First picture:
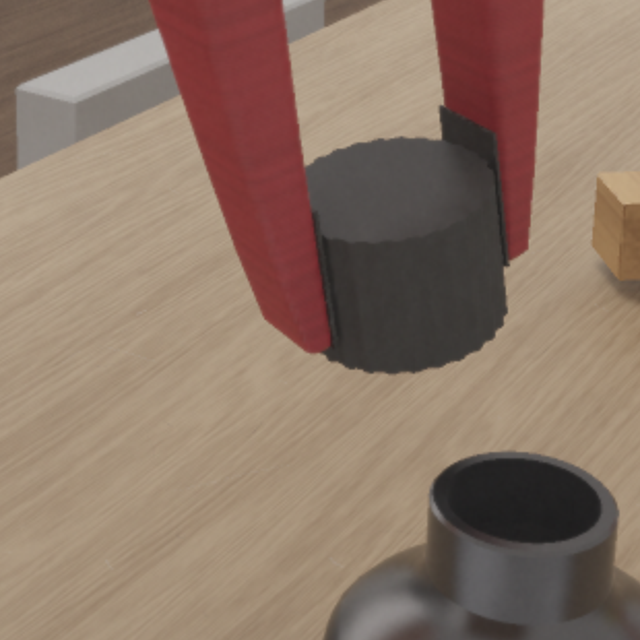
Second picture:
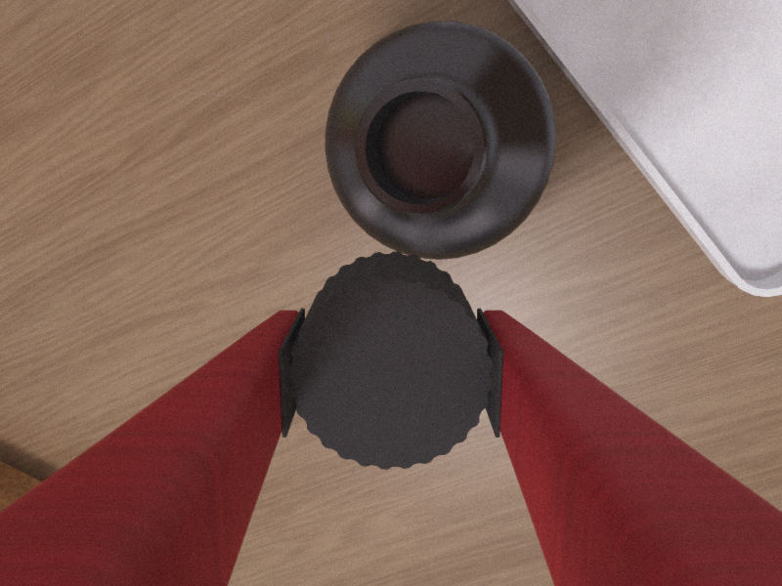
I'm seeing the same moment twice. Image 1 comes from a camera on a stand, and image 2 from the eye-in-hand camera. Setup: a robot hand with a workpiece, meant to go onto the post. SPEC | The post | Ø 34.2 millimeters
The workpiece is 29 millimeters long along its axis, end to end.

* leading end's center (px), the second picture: [390, 333]
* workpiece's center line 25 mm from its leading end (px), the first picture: [390, 205]
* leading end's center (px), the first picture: [404, 313]
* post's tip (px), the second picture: [418, 149]
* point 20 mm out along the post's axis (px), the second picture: [405, 151]
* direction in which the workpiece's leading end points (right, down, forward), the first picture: [0.15, 0.90, 0.40]
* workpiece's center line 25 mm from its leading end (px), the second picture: [390, 370]
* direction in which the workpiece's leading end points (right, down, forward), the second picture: [0.00, -0.24, 0.97]
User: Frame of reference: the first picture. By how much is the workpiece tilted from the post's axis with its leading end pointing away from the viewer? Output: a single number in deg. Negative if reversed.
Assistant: 7.8
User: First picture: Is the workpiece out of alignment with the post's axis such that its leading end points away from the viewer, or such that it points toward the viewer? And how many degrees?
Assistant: away, 7.8°
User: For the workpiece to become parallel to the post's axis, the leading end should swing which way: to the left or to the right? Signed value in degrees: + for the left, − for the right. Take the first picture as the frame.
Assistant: 8.3
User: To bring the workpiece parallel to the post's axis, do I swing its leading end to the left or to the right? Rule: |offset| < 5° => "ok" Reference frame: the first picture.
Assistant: left
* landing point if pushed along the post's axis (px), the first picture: [400, 389]
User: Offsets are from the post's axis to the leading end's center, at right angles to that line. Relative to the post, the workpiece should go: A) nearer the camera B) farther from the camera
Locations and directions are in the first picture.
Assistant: A
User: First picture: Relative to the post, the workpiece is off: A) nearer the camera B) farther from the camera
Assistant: B
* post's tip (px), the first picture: [523, 499]
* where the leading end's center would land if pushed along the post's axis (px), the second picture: [403, 313]
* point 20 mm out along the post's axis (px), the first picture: [530, 400]
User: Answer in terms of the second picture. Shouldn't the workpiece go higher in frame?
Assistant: Yes
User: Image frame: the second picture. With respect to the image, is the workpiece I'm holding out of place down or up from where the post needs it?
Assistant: down
